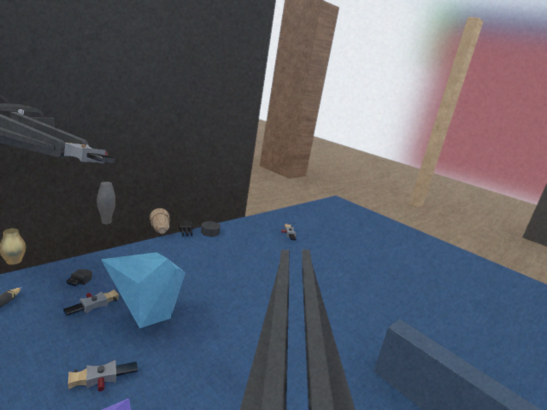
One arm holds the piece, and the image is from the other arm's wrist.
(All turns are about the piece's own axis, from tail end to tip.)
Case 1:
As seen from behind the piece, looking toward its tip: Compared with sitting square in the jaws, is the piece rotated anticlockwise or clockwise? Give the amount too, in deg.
Anticlockwise, 8°
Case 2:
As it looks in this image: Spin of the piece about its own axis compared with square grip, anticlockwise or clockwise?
Clockwise
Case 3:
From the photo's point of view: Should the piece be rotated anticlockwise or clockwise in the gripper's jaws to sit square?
Anticlockwise
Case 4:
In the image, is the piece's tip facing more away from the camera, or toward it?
Toward
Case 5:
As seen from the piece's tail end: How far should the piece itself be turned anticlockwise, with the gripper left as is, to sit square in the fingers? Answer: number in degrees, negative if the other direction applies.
-8
